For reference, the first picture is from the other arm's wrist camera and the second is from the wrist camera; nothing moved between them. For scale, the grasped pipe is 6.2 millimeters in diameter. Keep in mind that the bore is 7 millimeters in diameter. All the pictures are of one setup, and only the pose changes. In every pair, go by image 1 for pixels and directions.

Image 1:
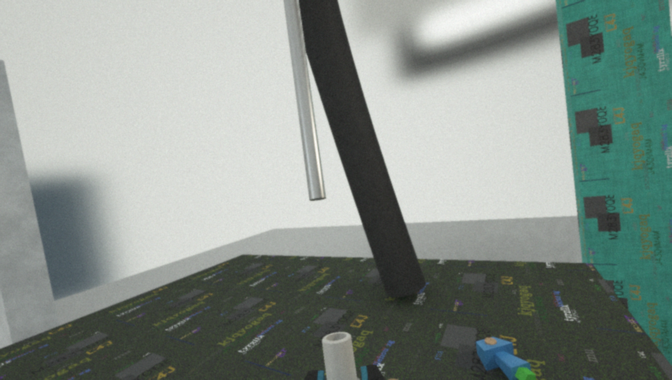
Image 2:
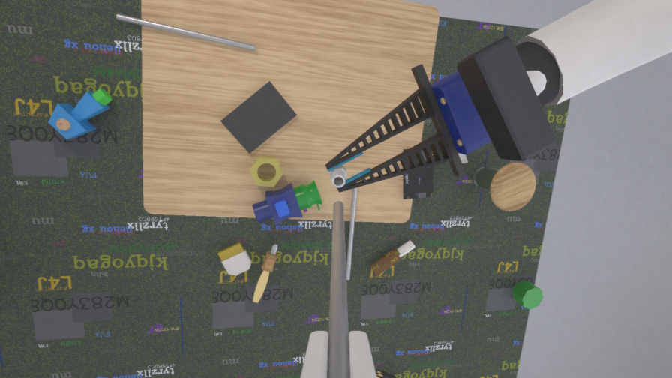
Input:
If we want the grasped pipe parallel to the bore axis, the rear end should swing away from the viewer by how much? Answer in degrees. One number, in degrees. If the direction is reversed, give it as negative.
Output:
0
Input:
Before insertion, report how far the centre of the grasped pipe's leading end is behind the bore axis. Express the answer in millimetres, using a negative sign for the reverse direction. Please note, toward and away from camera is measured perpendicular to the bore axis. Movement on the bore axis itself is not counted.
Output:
0.0

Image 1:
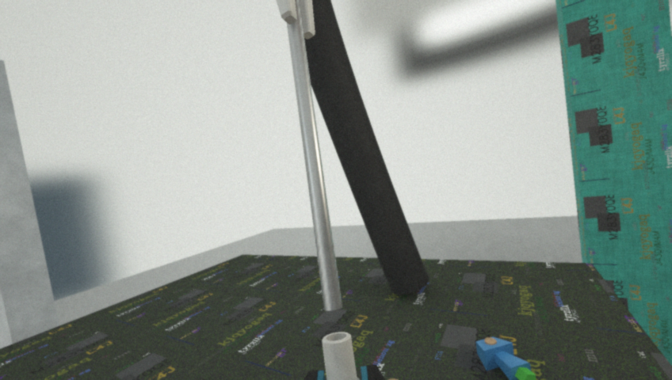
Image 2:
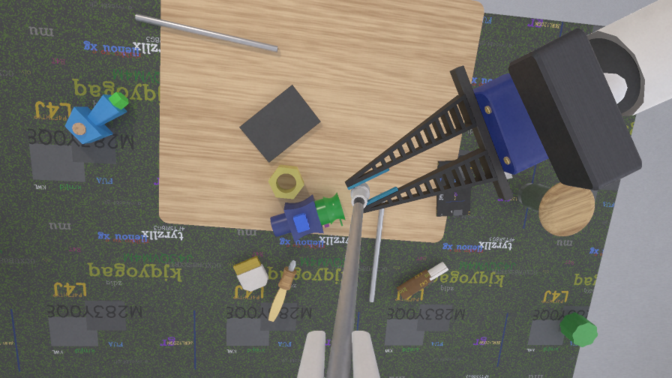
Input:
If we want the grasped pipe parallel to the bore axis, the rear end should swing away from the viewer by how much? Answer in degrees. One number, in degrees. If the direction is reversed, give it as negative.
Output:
0
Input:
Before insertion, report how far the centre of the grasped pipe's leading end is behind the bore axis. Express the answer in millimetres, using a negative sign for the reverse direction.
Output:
-0.2

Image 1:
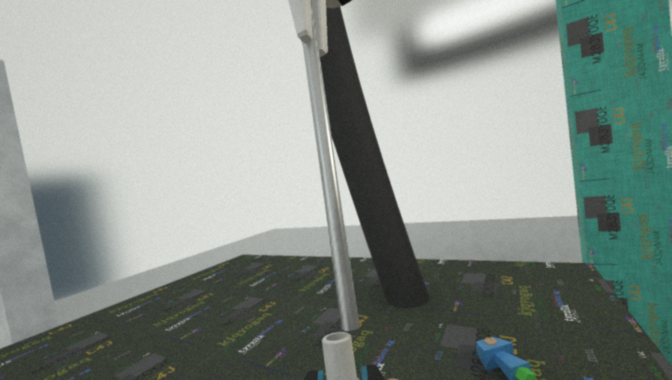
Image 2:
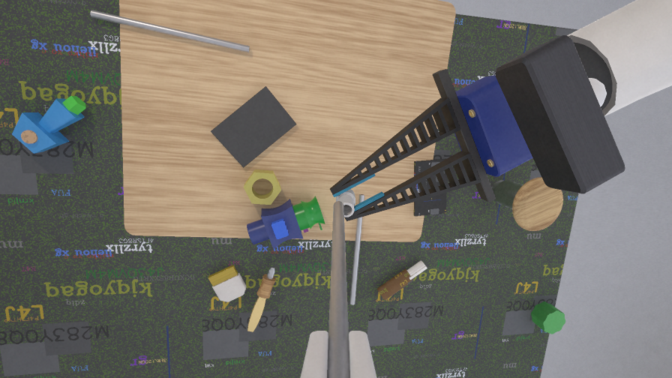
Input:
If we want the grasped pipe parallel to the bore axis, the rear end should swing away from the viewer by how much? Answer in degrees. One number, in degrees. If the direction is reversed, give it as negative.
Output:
0
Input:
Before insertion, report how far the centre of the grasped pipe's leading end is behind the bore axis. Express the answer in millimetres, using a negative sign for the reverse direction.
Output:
2.4

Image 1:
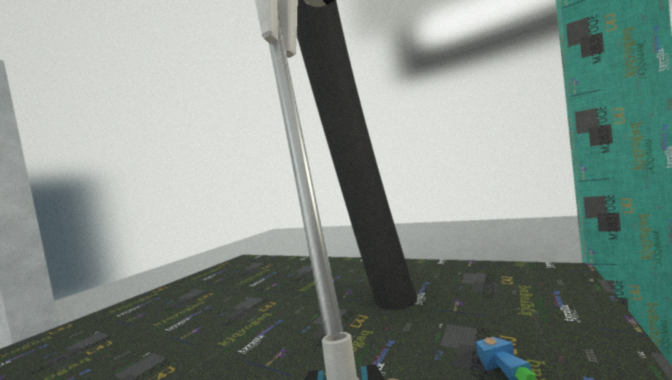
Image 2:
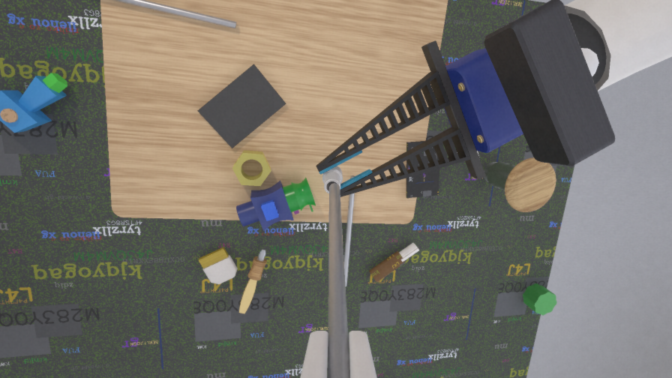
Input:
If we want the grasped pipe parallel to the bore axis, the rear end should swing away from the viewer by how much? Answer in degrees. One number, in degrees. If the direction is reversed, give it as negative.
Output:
-1
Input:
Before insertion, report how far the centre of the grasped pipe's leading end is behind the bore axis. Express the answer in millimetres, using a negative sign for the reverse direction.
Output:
-1.2

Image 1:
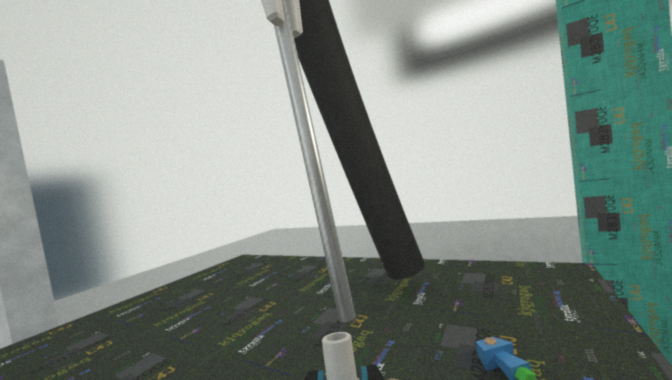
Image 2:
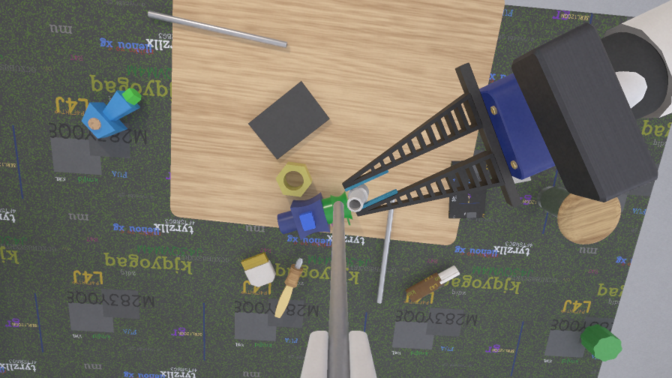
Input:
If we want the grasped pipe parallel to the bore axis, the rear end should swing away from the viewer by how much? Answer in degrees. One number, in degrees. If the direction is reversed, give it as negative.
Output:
9
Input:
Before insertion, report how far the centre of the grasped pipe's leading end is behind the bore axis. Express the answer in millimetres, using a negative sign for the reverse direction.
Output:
8.1

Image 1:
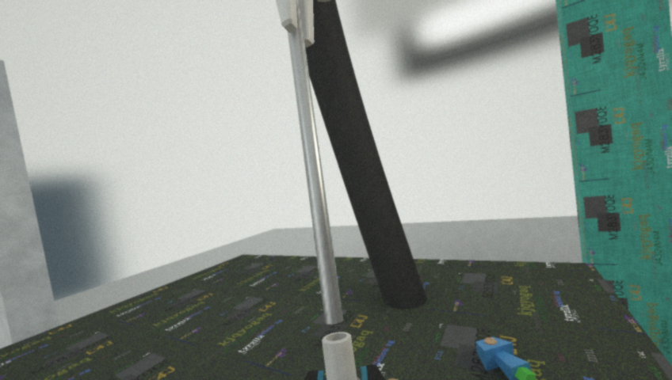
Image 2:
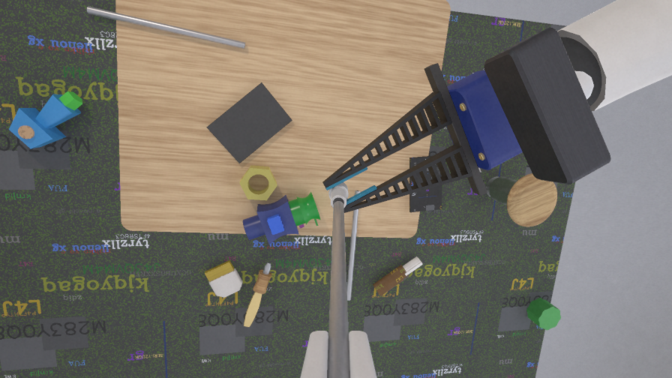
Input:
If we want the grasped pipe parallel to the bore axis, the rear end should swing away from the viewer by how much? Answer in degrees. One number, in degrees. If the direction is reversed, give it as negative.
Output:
0
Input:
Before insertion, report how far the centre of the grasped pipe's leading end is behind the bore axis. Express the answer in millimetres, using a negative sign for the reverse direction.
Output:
0.0
